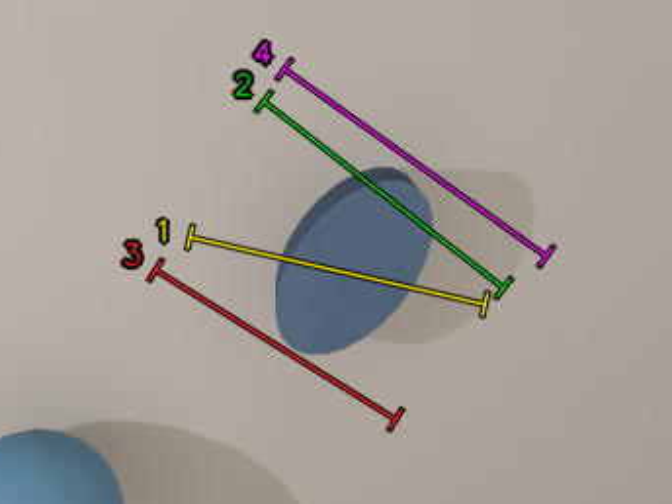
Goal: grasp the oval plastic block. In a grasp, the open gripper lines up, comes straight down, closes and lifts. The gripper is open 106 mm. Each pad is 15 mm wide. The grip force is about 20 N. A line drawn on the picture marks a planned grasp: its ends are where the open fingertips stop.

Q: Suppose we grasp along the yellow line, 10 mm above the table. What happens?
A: It's held firmly, and lifts cleanly.
